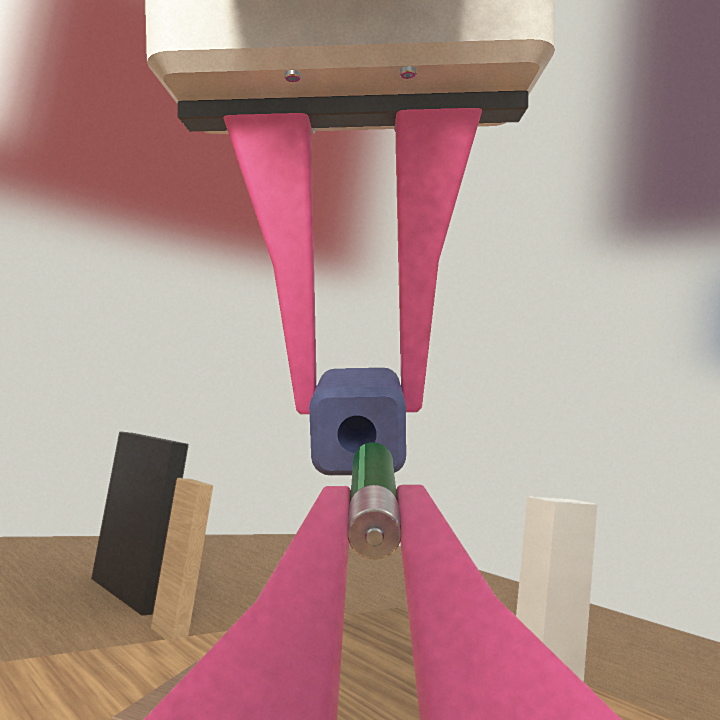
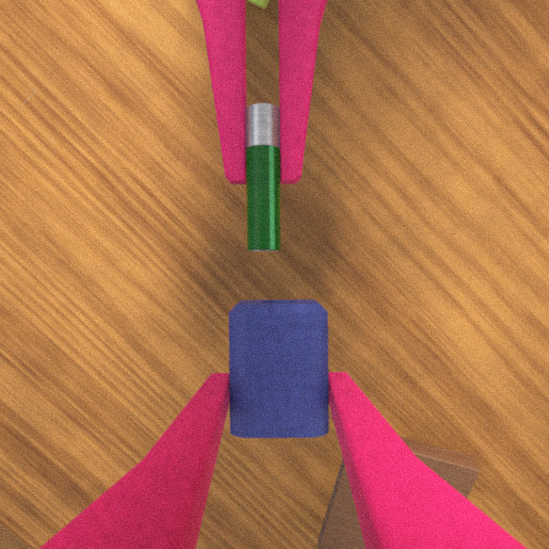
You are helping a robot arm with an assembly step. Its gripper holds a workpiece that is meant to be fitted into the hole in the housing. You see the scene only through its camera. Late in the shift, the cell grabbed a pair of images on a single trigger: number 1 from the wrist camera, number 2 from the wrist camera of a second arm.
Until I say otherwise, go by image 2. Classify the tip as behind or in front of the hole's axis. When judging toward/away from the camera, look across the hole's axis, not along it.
Behind

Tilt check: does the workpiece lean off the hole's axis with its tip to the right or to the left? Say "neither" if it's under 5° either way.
neither

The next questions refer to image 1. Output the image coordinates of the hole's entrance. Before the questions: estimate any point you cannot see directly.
(357, 434)

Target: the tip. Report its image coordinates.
(372, 461)

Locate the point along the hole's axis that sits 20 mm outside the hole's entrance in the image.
(355, 456)

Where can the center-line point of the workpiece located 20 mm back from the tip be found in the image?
(373, 488)

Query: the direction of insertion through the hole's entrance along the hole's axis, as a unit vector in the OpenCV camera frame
[0.01, -0.15, 0.99]

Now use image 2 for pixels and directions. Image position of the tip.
(264, 251)

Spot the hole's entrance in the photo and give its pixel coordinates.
(279, 301)

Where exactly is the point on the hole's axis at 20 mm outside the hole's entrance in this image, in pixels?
(278, 235)

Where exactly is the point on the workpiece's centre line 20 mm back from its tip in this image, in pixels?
(263, 186)

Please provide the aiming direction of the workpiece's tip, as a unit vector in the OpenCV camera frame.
[0.01, 1.00, 0.00]

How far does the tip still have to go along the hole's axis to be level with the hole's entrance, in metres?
0.015 m

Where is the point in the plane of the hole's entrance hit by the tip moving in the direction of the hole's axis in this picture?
(264, 301)

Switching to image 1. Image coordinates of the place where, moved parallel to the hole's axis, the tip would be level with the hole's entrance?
(372, 443)

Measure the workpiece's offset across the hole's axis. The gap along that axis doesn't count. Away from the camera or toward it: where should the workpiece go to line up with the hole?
Toward it

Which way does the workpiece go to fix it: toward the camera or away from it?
Toward the camera, 3 mm.
